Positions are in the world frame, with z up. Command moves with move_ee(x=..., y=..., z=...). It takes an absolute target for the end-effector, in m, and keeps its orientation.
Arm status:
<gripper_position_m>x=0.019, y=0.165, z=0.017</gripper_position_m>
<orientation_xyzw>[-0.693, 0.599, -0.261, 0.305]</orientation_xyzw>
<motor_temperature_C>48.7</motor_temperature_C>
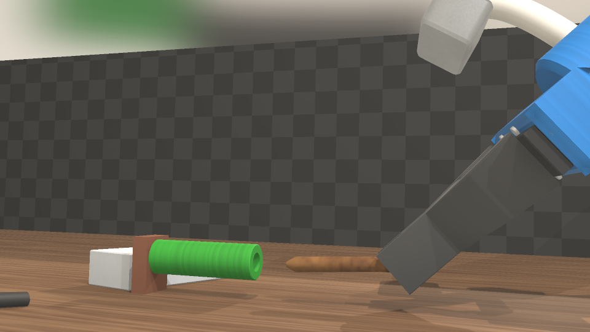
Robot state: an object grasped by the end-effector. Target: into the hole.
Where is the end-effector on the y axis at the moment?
0.165 m

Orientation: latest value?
[-0.693, 0.599, -0.261, 0.305]
